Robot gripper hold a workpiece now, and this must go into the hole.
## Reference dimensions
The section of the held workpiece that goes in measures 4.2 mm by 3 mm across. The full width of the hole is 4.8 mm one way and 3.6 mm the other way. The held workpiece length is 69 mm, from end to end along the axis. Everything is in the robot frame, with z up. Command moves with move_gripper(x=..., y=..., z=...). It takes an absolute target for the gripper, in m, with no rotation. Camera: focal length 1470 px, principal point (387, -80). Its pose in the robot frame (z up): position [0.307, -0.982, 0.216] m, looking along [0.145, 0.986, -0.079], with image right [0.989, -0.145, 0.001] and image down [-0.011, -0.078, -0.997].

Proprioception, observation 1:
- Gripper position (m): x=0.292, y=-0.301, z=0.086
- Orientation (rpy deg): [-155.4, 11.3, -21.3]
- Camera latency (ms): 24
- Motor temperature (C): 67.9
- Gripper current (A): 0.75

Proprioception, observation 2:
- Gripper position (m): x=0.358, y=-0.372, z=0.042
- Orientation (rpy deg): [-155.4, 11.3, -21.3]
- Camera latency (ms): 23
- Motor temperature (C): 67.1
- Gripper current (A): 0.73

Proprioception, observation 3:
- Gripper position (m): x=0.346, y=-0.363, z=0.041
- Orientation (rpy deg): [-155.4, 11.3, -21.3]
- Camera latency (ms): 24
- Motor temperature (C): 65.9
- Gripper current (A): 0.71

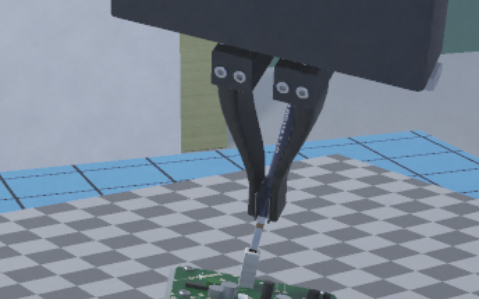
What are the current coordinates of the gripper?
x=0.346, y=-0.363, z=0.041

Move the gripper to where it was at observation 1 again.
move_gripper(x=0.292, y=-0.301, z=0.086)
